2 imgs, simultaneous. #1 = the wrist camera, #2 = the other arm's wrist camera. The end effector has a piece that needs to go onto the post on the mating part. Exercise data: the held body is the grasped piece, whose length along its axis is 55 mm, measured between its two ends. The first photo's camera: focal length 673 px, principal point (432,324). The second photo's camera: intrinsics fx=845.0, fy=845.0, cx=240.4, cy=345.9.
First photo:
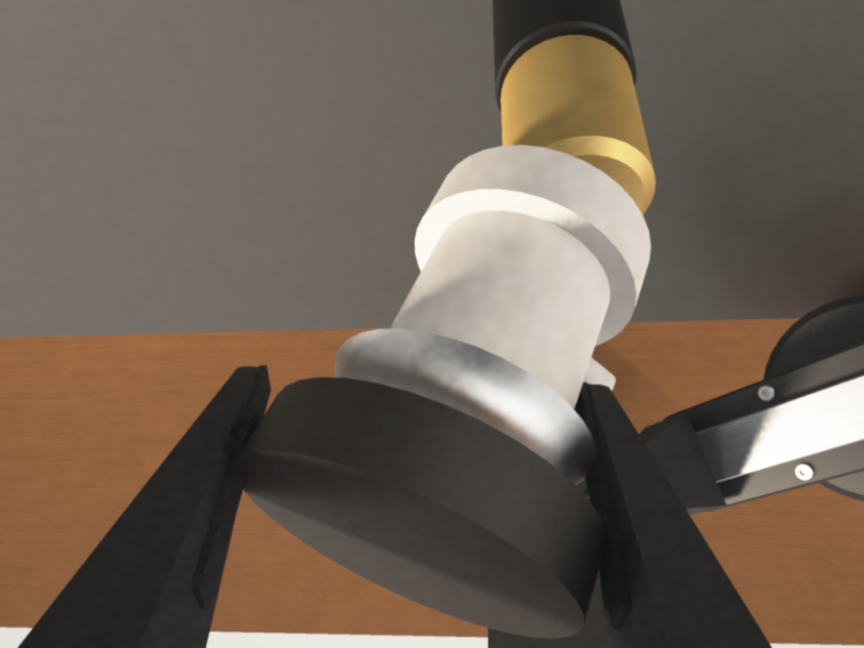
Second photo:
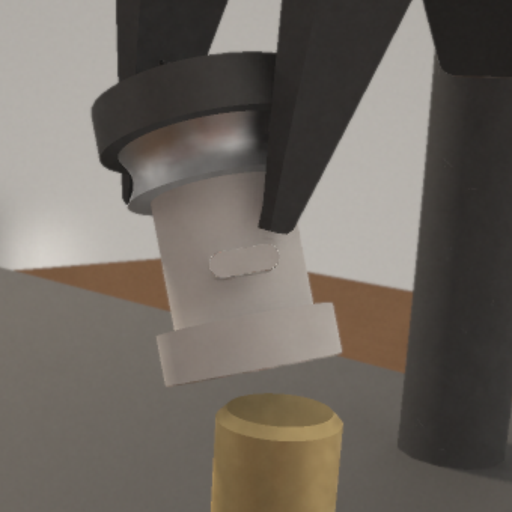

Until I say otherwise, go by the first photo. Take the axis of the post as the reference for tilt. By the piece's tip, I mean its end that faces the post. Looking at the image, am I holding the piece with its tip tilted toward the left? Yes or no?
No
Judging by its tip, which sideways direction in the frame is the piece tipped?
Right
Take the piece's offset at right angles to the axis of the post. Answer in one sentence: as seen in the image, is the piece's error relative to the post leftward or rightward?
Its error is leftward.
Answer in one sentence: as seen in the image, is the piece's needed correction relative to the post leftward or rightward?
Its needed correction is rightward.
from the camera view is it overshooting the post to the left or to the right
to the left
